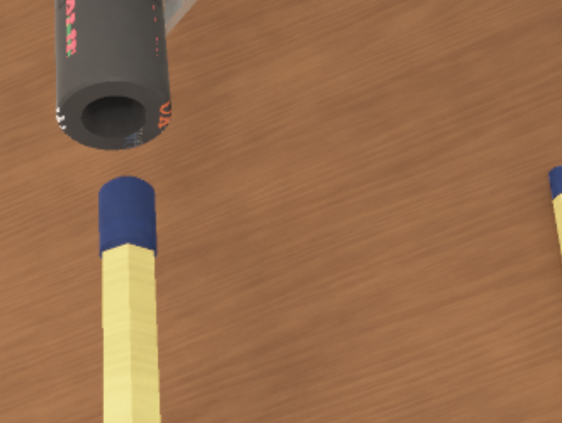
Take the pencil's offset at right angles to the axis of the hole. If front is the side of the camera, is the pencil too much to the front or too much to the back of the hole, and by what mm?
Too much to the back, 5 mm.

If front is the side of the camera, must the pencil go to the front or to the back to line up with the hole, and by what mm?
To the front, 5 mm.

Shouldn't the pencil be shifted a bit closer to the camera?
Yes

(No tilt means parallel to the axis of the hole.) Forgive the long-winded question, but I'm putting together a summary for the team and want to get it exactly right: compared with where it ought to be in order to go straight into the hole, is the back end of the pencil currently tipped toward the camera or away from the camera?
Toward

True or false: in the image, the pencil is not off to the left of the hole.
True

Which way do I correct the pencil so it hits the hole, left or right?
left

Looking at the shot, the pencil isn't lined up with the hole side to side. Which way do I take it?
Left
